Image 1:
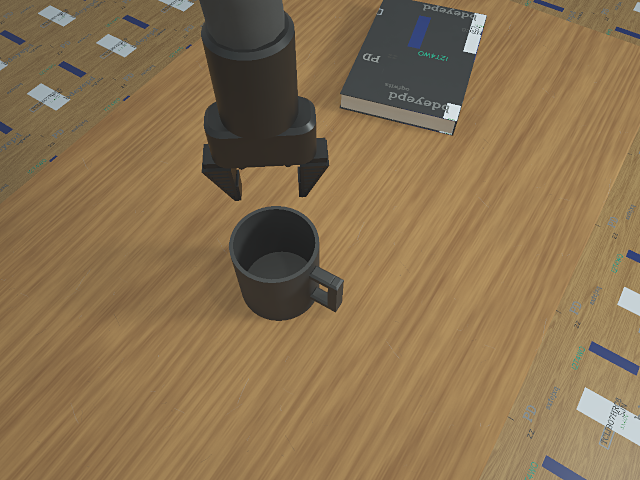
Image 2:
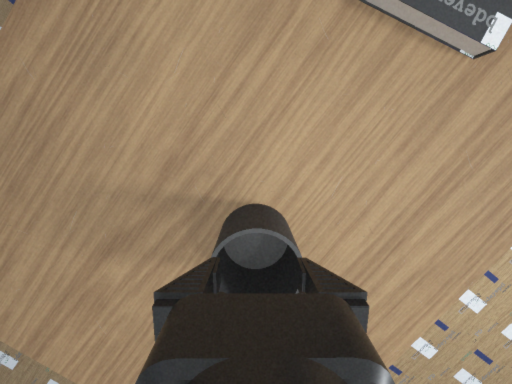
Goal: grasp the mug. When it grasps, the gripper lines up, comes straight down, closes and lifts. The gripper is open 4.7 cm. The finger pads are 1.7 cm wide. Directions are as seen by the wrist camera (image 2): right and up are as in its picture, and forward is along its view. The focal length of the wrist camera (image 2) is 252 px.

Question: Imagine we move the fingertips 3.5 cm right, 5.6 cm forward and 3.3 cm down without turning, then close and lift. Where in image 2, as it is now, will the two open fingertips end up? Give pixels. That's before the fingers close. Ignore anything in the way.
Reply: (270, 288) and (326, 288)

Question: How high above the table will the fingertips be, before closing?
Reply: 7.1 cm

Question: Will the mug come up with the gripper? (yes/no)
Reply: yes

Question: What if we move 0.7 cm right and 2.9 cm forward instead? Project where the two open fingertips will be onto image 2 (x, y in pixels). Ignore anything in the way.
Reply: (235, 257) and (298, 258)

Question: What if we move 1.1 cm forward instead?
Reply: (223, 264) and (293, 264)

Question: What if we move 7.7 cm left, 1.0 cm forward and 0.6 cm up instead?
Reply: (105, 256) and (177, 256)

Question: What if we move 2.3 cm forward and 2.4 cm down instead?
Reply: (225, 294) and (291, 293)
